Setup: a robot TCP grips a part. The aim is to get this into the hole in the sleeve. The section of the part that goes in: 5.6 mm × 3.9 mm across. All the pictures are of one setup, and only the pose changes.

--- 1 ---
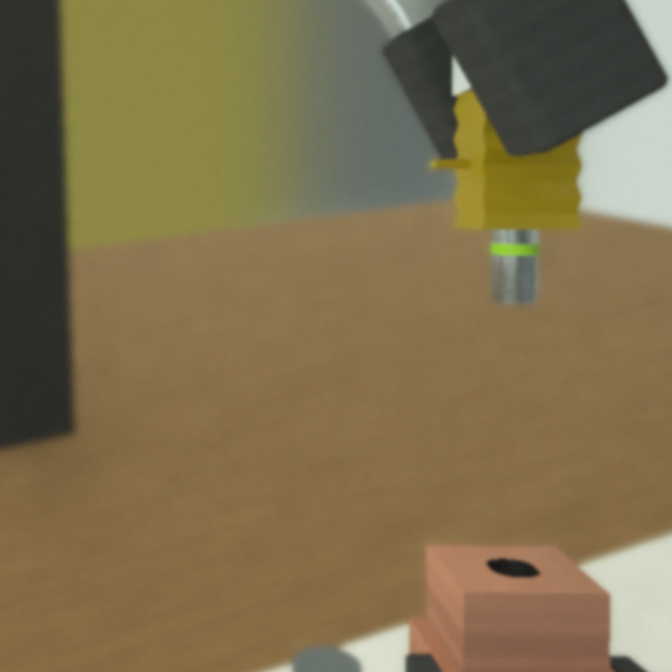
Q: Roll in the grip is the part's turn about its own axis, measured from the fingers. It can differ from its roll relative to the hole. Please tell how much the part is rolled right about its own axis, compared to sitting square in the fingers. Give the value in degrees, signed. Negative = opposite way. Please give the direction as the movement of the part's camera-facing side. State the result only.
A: 0
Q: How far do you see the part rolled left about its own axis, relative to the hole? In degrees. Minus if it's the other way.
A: 0
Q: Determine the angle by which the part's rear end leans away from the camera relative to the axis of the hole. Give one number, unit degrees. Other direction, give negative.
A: 0
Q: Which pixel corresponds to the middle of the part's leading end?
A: [514, 301]
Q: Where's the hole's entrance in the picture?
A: [512, 567]
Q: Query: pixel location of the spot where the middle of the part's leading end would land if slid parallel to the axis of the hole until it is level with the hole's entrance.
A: [512, 567]
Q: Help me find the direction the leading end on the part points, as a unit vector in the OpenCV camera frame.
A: [0.00, 1.00, 0.01]

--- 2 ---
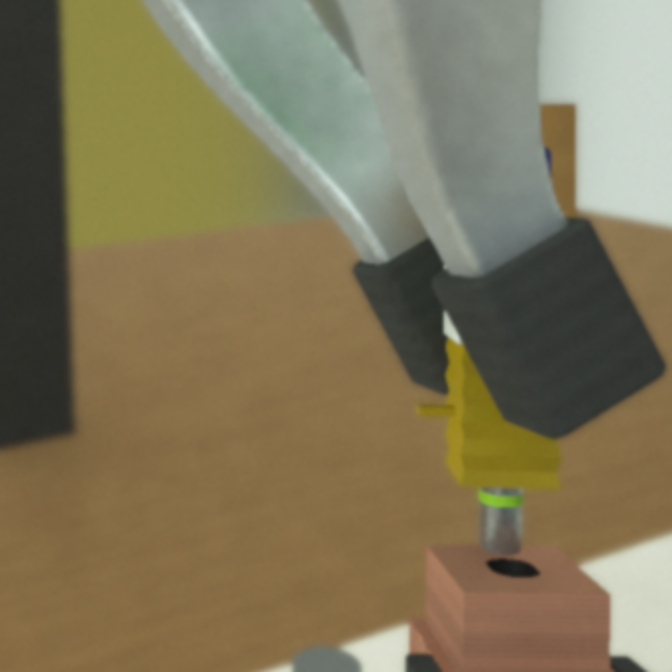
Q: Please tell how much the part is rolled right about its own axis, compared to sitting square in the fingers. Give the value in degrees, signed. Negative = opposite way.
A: -14
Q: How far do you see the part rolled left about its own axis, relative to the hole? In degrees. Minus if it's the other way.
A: +6
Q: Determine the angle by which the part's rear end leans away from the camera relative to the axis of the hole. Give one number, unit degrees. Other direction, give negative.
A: 0
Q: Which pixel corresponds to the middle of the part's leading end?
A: [499, 547]
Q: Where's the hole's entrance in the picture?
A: [512, 567]
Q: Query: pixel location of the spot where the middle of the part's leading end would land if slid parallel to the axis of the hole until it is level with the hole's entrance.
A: [499, 562]
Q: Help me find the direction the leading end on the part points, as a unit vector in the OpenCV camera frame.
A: [-0.01, 1.00, 0.01]

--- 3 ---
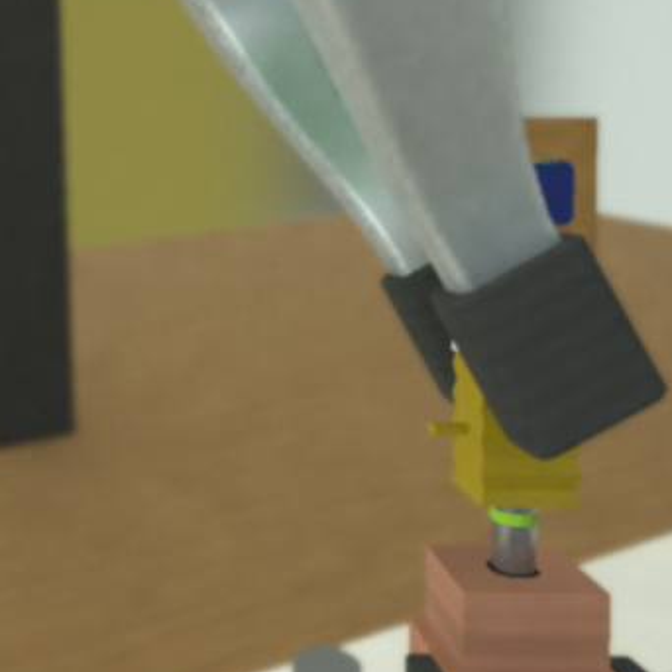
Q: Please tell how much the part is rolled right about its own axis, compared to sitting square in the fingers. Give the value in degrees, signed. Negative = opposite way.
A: 0
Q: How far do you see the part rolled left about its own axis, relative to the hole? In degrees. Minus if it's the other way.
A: 0
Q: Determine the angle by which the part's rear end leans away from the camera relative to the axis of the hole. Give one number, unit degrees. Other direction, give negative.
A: 0
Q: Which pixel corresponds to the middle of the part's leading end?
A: [512, 566]
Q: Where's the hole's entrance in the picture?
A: [512, 567]
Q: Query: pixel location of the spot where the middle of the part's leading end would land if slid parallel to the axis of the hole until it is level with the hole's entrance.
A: [512, 567]
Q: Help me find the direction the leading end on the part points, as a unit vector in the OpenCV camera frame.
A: [-0.01, 1.00, 0.01]

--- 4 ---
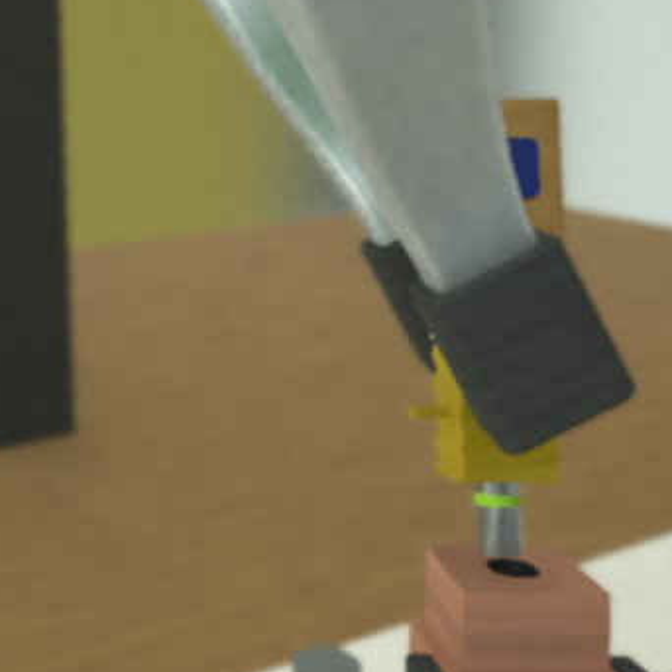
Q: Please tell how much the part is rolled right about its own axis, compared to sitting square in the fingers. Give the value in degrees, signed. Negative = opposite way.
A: 0
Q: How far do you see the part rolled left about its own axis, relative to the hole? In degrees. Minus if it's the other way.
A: 0
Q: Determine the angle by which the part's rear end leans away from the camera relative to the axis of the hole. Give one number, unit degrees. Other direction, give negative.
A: +7
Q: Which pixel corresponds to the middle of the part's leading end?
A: [499, 553]
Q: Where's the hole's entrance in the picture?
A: [512, 567]
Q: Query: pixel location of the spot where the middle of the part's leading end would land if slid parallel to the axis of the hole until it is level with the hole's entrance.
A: [499, 571]
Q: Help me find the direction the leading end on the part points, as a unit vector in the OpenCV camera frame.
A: [0.00, 0.99, -0.12]

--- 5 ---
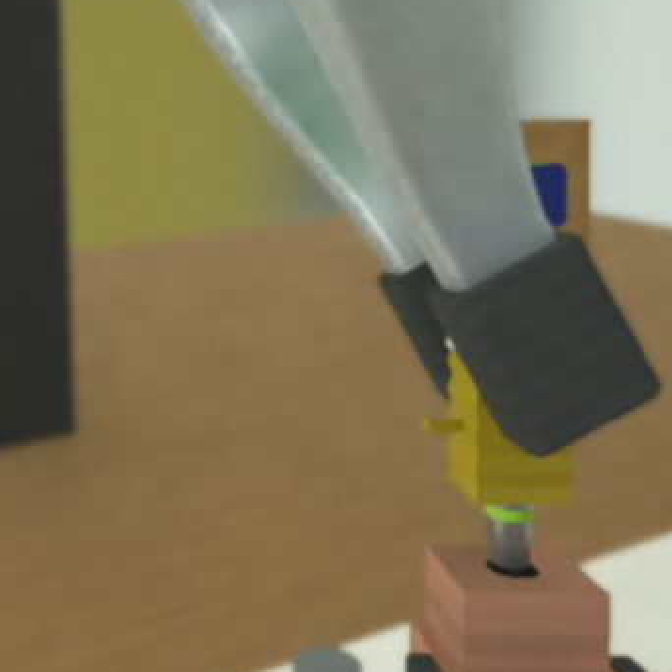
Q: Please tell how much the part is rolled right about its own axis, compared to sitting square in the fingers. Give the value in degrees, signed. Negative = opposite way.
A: 0
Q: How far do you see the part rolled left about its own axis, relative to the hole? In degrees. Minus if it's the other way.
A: 0
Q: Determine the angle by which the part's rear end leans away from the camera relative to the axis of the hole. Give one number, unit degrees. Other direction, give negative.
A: -2
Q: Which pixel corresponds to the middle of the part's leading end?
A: [507, 559]
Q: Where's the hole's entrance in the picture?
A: [512, 567]
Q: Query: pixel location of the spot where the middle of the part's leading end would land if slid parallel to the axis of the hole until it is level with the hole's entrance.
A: [507, 562]
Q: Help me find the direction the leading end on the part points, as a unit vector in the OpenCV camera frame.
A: [0.01, 1.00, 0.05]
